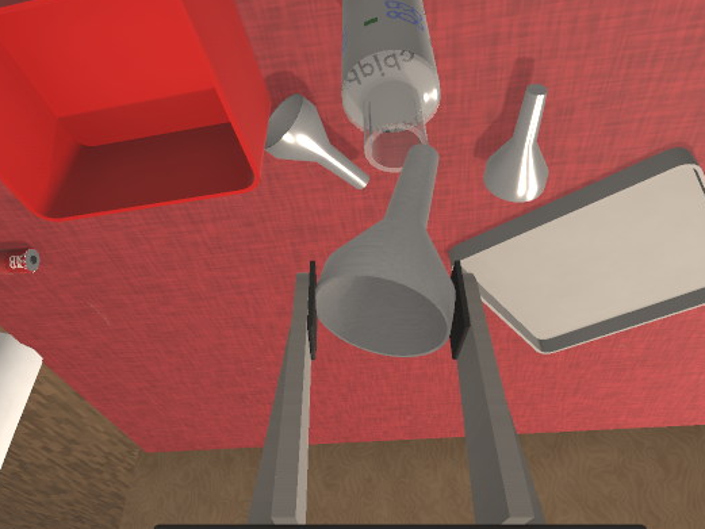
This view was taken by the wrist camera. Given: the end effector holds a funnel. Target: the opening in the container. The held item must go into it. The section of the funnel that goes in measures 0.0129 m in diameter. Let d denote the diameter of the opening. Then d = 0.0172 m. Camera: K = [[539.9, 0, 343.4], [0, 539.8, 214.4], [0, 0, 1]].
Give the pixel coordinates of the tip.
[423, 156]
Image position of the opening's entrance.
[396, 149]
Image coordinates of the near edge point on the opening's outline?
[393, 129]
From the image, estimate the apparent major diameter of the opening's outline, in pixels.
51 px
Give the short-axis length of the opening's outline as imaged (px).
39 px
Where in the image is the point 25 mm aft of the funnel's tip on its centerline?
[408, 209]
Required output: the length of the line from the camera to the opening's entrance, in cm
18.3 cm
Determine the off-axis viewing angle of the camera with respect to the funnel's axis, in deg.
40.4°
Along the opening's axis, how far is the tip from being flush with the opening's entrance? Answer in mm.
3.8 mm
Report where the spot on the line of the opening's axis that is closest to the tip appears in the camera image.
[397, 156]
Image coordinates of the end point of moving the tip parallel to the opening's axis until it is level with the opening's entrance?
[422, 148]
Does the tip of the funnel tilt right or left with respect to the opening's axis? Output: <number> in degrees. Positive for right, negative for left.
15.2
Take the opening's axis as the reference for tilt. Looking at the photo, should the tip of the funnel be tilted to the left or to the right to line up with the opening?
To the left.
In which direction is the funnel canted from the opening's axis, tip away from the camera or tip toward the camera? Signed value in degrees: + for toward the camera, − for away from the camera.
-3.4
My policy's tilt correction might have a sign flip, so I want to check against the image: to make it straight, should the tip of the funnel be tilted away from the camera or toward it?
The tip should be tilted toward the camera.
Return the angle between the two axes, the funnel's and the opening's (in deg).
15.5°
